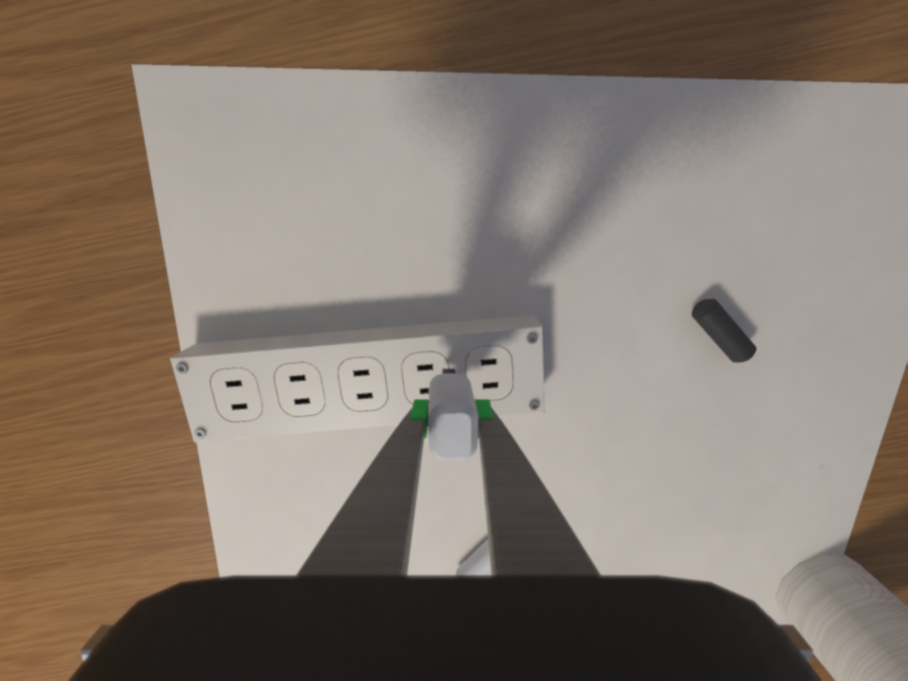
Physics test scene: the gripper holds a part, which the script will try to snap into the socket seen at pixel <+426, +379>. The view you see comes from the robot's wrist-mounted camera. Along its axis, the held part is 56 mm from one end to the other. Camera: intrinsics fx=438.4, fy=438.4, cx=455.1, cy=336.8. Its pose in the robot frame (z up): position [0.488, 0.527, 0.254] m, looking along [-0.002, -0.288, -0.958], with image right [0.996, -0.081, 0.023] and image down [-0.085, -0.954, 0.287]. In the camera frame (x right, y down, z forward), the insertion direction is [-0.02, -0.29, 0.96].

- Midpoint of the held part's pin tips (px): [448, 381]
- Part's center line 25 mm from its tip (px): [450, 402]
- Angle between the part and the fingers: 3.4 degrees
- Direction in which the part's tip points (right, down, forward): [-0.05, -0.27, 0.96]
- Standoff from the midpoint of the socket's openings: 3 mm
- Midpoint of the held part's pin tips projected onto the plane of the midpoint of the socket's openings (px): [448, 378]
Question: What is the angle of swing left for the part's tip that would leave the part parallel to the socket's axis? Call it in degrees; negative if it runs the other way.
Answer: -1.5
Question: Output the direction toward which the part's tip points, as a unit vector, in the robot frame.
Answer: [-0.03, -0.02, -1.00]
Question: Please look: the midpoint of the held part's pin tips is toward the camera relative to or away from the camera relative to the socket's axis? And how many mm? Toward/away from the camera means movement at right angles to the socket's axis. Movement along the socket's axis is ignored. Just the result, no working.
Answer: 1 mm toward
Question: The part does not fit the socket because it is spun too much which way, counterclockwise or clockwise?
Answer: clockwise
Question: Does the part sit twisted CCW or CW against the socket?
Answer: It sits twisted 4.7° CW.
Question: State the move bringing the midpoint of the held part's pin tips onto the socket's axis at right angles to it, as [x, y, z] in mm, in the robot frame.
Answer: [-11.3, 0.9, 0.0]
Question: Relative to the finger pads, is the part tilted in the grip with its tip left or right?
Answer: Left
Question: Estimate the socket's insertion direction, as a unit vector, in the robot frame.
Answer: [0.00, 0.00, -1.00]
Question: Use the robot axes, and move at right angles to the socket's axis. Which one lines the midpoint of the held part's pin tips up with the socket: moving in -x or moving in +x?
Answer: -x
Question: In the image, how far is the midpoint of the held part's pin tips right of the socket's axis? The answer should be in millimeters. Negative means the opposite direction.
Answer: 11
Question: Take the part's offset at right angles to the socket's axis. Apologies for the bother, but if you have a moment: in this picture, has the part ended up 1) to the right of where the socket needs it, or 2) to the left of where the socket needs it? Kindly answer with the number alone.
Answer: 1
